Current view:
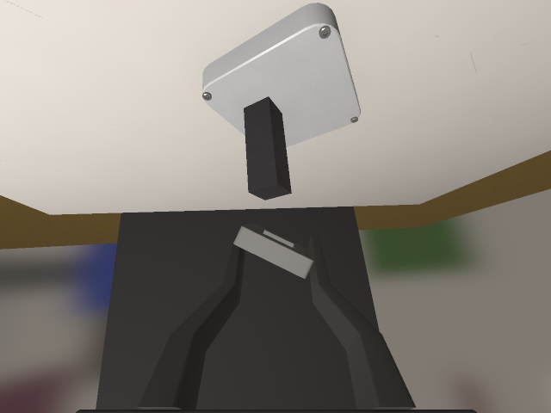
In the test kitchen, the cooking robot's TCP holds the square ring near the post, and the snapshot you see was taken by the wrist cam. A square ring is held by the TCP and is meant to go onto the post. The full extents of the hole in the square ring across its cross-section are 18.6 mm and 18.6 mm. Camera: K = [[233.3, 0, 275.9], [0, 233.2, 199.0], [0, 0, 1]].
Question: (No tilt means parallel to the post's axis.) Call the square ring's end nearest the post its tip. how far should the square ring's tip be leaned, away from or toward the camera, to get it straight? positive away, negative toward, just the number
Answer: +17°
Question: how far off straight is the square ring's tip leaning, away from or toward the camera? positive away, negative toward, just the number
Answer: -17°
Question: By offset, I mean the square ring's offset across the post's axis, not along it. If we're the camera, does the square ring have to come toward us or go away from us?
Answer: toward us
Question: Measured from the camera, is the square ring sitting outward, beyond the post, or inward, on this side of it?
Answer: Outward
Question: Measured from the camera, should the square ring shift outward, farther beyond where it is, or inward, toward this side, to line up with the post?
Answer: Inward
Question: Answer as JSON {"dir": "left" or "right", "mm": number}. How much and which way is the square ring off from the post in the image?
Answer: {"dir": "right", "mm": 2.1}
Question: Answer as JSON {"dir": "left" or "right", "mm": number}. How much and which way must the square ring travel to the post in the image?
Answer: {"dir": "left", "mm": 2.1}
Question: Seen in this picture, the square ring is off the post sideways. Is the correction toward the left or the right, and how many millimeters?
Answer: Toward the left, 2.1 mm
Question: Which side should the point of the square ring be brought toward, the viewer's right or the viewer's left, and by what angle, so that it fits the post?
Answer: The viewer's left, 31°
